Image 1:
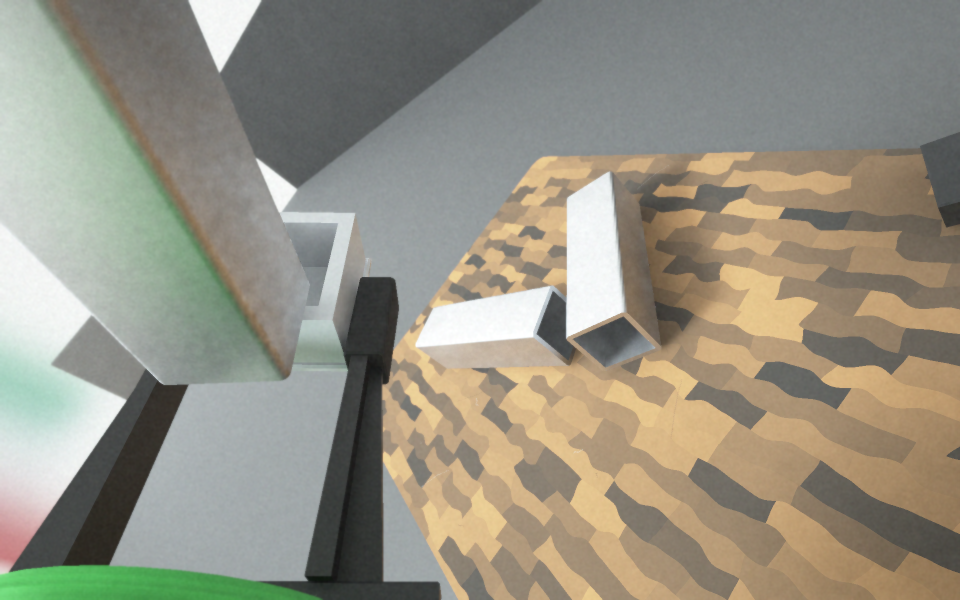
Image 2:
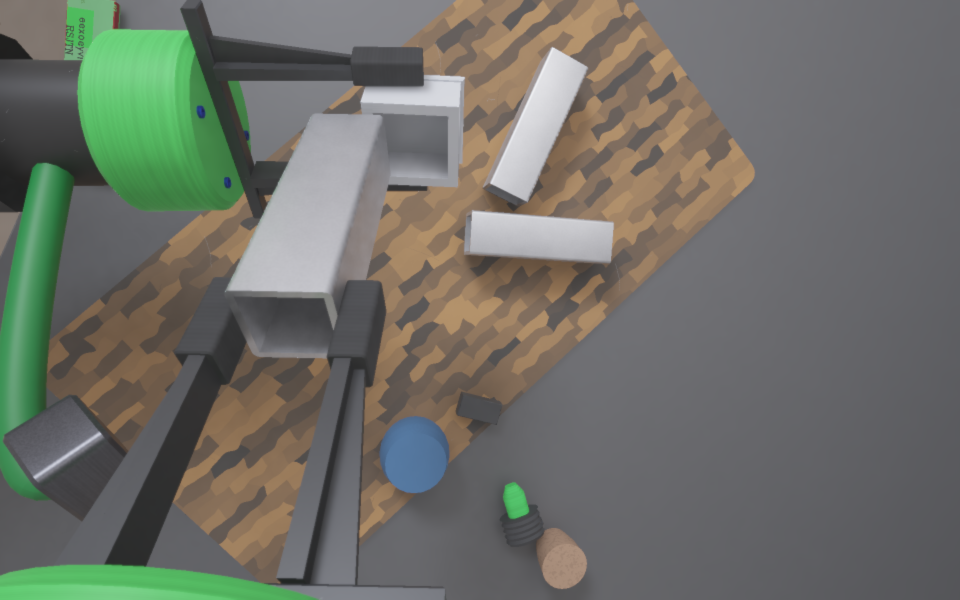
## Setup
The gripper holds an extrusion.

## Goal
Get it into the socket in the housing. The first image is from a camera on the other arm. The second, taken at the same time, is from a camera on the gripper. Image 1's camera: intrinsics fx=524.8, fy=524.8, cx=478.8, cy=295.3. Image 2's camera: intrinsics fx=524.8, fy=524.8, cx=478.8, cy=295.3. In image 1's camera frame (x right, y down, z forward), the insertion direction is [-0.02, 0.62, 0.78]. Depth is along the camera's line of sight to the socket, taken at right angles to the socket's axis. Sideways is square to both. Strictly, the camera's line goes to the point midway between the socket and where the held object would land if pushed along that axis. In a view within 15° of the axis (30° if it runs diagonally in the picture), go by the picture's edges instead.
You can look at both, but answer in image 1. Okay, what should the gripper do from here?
Shift the extrusion 14.6 mm right and 20.7 mm away from the camera. Then push it straight in.
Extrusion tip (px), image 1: x=239, y=328
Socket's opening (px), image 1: x=272, y=261
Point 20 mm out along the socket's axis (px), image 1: x=249, y=207
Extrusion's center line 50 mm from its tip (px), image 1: x=129, y=161
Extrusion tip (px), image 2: x=352, y=147
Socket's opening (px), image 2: x=412, y=147
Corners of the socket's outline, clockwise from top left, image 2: x=372, y=112, x=448, y=116, x=448, y=179, x=379, y=176
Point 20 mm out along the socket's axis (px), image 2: x=407, y=174
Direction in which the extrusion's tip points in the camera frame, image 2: [0.01, -0.72, 0.69]
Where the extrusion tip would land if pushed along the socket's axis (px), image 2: x=353, y=142
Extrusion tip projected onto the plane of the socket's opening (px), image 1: x=244, y=336
